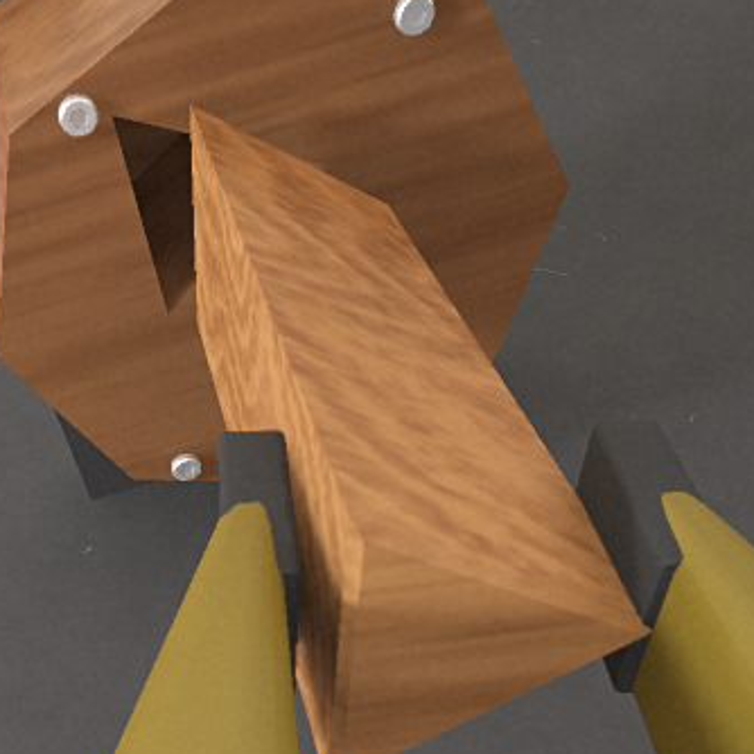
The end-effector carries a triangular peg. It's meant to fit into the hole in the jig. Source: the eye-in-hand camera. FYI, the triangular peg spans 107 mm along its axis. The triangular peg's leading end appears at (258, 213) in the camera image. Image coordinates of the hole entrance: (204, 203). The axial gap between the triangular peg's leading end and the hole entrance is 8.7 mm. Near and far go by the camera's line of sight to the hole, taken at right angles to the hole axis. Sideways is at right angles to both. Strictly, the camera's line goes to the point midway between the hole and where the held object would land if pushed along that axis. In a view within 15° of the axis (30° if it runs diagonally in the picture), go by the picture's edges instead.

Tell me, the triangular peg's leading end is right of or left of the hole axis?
right
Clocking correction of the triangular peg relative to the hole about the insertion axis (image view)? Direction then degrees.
CCW 11.2 deg
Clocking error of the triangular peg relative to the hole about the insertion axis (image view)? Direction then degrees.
CW 11.2 deg
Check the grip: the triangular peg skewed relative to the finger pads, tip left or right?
left
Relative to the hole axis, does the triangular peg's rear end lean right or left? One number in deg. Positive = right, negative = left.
-1.2
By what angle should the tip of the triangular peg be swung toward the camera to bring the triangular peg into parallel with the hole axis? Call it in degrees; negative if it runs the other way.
+4.8
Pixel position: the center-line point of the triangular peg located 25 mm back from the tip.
(286, 280)
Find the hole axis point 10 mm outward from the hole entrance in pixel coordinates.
(215, 231)
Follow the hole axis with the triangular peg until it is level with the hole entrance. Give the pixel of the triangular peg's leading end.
(247, 190)
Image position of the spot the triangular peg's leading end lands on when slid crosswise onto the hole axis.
(214, 227)
